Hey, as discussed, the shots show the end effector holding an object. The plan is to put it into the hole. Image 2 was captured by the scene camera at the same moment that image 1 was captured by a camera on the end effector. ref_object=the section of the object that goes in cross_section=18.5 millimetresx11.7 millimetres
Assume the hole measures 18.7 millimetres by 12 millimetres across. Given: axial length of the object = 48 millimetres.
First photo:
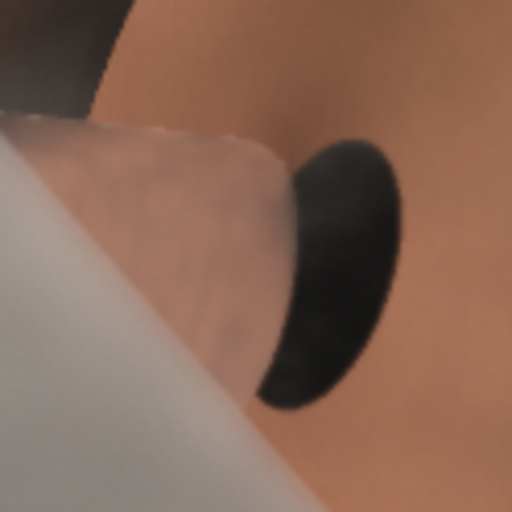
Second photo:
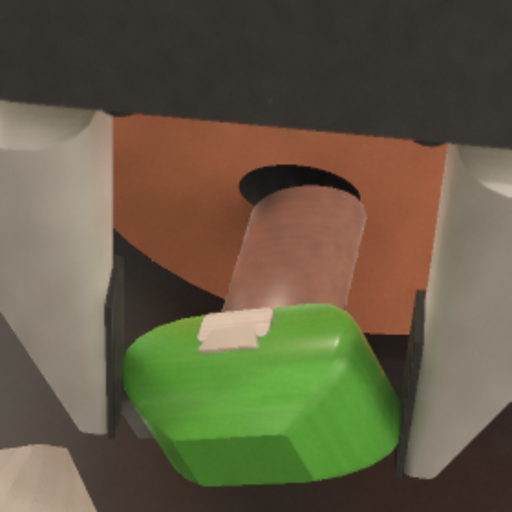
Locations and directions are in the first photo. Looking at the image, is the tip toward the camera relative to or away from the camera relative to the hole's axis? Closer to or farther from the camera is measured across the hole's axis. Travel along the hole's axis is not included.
Away
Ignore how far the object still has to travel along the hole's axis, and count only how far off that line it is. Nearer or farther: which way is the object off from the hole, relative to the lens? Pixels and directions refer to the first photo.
Farther
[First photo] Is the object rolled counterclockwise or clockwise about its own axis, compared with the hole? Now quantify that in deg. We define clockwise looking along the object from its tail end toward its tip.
Counterclockwise, 25°
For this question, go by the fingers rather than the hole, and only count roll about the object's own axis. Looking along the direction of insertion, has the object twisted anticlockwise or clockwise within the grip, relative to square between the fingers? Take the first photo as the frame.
anticlockwise
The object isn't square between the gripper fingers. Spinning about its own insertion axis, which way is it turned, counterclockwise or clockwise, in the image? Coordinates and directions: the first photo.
counterclockwise
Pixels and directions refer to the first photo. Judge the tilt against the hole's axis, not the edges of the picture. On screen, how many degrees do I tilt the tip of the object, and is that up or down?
4°, up
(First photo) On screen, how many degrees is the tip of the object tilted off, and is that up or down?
4°, down
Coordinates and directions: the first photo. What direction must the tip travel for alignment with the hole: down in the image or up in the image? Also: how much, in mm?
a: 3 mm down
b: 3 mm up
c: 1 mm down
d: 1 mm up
d
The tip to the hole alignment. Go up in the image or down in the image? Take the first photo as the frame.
Up
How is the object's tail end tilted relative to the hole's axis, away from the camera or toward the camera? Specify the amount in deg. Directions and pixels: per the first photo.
Toward, 3°
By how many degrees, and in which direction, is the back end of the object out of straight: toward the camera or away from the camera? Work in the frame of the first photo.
3°, toward the camera
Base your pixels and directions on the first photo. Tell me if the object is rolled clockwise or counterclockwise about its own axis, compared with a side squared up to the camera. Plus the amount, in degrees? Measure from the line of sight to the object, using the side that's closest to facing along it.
Clockwise, 22°
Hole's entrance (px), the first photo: (311, 280)
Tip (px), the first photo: (226, 298)
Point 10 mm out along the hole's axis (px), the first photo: (129, 272)
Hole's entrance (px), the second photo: (299, 192)
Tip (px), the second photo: (308, 212)
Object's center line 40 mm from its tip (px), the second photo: (254, 417)
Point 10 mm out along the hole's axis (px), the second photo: (292, 239)
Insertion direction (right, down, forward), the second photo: [0.24, -0.66, 0.71]
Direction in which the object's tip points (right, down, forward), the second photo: [0.33, -0.66, 0.68]
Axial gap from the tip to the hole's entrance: 4 mm
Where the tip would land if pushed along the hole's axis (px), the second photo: (311, 194)
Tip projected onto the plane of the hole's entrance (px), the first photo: (297, 300)
